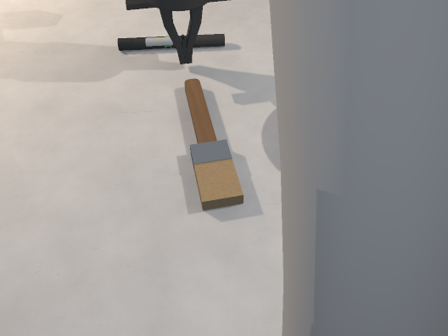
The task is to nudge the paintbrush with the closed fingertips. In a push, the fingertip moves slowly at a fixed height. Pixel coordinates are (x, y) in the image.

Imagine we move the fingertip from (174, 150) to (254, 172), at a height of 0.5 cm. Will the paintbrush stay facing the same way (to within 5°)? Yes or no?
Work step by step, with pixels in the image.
In the image, it goes mostly right.
The center of mass is at (207, 143).
The push's line passes below the center of mass.
Pushing right, below the center of mass, turns it counterclockwise.
Answer: No
